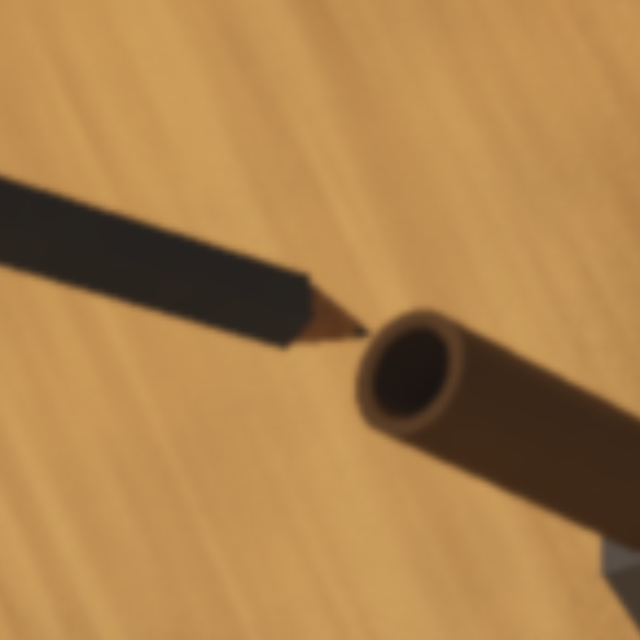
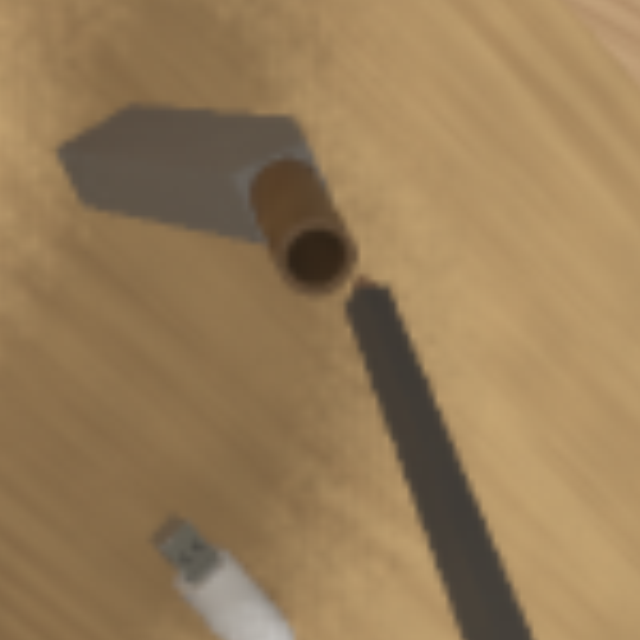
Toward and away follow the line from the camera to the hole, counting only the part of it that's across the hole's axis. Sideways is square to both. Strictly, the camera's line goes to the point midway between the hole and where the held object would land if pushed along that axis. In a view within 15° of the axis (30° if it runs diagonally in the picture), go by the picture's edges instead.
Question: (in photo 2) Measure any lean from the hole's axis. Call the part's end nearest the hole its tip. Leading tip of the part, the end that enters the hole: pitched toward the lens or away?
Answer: Toward the lens
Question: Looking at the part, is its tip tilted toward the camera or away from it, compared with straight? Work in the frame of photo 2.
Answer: toward
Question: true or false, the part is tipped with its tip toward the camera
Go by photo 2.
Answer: true
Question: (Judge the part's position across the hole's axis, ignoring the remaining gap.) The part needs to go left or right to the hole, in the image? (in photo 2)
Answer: Left
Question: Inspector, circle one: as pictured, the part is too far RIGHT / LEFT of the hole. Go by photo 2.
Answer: Right
